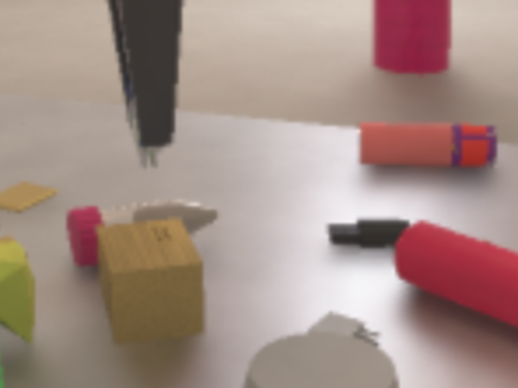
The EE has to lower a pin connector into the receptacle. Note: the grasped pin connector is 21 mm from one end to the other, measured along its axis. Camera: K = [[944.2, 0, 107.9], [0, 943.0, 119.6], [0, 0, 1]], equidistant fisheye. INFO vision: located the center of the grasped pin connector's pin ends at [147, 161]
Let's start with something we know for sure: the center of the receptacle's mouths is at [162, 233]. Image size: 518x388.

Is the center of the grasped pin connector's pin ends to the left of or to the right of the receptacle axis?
left
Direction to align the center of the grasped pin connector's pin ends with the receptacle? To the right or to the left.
right
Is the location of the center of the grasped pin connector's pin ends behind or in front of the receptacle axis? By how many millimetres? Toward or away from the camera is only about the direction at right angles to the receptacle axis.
Hard to tell from this view: probably between 8.0 mm in front and 5.0 mm behind. A closer look or another angle would help.
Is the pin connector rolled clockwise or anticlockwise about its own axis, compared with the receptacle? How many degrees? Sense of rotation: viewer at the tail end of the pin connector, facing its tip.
Unclear from this view: probably between 19° clockwise and 29° anticlockwise. A closer look or another angle would help.
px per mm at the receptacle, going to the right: 2.8
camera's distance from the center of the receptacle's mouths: 33.7 cm
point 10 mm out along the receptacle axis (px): [161, 207]
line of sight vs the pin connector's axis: 64°
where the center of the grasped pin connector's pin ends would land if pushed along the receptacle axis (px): [150, 234]
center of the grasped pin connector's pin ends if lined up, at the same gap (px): [159, 160]
